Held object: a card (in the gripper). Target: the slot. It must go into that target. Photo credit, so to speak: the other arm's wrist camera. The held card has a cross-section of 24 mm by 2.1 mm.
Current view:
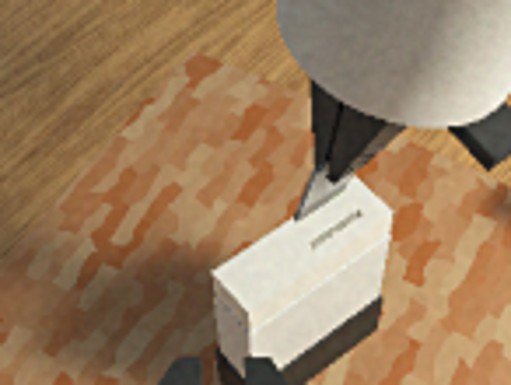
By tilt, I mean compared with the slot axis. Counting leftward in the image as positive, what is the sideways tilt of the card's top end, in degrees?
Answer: -11°
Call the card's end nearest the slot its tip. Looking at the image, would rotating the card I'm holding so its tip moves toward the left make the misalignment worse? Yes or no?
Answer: Yes
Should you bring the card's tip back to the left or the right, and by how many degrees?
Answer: The right, 11°
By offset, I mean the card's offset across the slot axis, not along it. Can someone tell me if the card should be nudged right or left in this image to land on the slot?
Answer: It should be nudged right.
